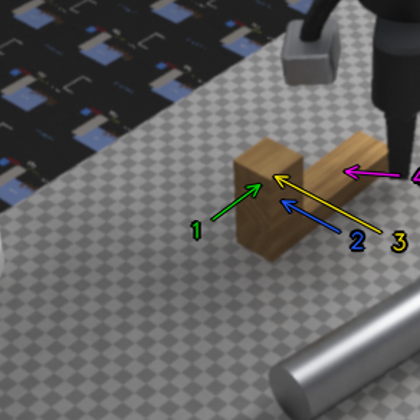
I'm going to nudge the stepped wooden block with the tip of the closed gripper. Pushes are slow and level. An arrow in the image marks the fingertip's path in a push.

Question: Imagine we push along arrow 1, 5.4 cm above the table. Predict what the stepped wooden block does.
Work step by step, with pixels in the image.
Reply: The push goes from (212, 219) to (259, 185).
In the image, it goes mostly right.
The center of mass is at (297, 192). Projected to the push's height, it's at (297, 157).
The push's line passes through the center of mass.
Pushing right, through the center of mass, slides it with almost no turn.
Answer: It slides along with almost no turn.
